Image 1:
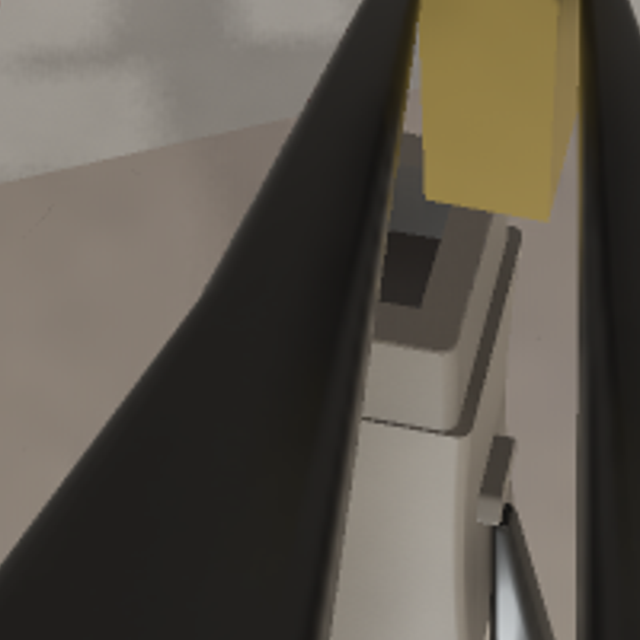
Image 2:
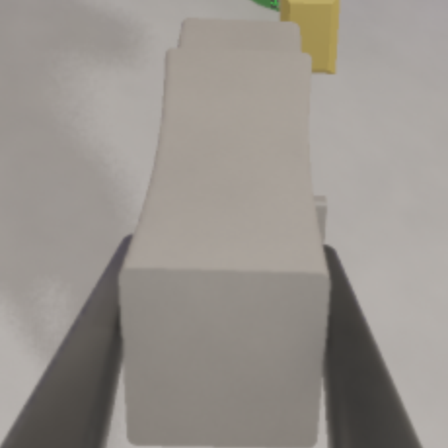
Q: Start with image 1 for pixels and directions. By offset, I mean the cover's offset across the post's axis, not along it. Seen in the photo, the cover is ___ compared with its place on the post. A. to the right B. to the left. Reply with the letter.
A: B
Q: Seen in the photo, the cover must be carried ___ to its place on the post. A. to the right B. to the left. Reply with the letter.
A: A
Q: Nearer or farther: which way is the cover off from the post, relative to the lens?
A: Farther
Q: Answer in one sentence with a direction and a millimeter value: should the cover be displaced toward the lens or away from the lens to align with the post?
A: It should be displaced 6.4 mm toward the lens.
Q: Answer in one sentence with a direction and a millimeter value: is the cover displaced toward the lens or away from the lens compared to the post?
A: It is displaced 6.4 mm away from the lens.
